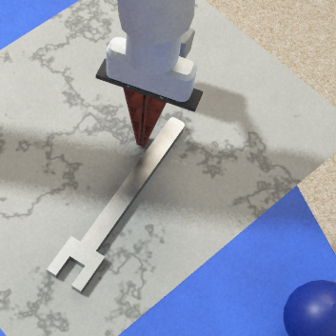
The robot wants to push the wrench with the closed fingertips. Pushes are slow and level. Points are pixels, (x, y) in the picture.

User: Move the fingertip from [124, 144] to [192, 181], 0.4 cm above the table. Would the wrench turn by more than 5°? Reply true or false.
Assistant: true
